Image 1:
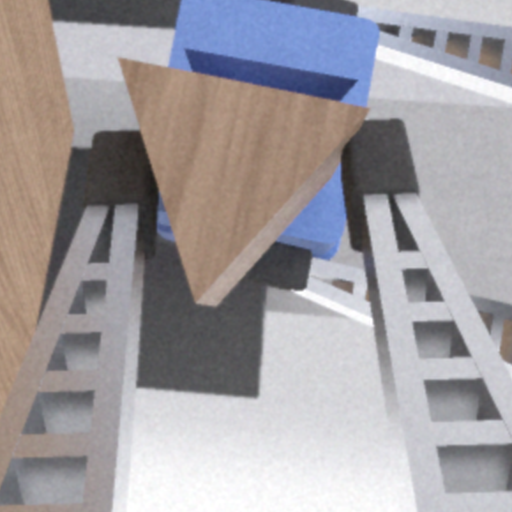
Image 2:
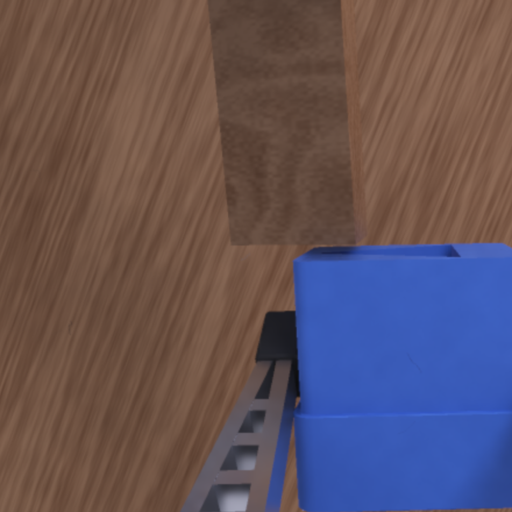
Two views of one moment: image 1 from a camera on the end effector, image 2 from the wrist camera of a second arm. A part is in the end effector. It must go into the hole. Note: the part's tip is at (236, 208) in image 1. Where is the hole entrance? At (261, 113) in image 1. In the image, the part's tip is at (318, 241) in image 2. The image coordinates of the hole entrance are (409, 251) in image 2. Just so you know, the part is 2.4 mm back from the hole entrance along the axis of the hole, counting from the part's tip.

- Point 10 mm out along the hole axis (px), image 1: (261, 102)
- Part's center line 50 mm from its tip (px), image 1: (231, 177)
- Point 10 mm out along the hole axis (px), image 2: (408, 203)
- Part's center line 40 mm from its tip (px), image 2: (304, 41)
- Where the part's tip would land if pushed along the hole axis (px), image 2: (318, 252)
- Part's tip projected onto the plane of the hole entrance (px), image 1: (236, 210)
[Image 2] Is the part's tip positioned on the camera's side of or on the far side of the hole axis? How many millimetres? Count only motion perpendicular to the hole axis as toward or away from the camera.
Far side, 2.2 mm
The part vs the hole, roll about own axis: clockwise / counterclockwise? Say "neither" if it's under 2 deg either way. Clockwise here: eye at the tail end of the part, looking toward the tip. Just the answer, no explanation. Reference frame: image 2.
neither
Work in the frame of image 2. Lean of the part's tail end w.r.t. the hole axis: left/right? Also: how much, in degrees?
Left, 1 deg
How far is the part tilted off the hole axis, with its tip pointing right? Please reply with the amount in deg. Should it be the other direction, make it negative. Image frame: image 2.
1
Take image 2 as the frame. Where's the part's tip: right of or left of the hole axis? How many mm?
Left, 19.1 mm
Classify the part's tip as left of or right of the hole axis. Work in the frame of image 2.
Left
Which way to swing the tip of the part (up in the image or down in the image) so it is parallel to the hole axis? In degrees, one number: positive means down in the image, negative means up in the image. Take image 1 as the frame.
1
